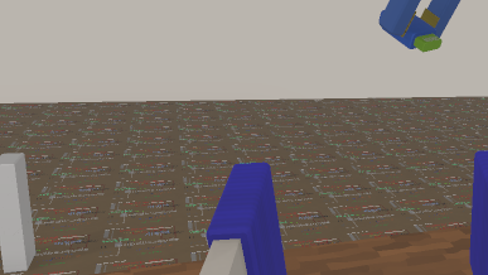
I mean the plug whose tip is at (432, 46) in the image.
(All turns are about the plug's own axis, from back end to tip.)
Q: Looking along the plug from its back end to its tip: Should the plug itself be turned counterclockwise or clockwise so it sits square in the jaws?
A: counterclockwise
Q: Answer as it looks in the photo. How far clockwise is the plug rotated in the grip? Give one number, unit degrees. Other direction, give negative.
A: -17
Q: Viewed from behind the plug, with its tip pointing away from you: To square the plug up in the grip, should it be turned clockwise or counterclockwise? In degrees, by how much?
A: 17 deg counterclockwise
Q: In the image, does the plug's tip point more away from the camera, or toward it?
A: toward
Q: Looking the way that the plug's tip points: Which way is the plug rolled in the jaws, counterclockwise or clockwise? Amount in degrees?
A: 17 deg clockwise
